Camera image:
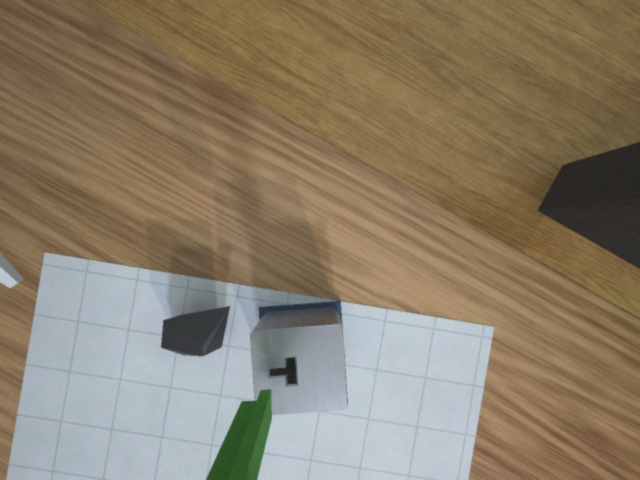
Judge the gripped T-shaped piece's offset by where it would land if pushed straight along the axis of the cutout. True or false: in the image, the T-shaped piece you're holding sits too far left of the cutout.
True
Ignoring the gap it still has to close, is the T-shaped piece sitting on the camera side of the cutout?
No
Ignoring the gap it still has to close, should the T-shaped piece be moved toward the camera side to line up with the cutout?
Yes
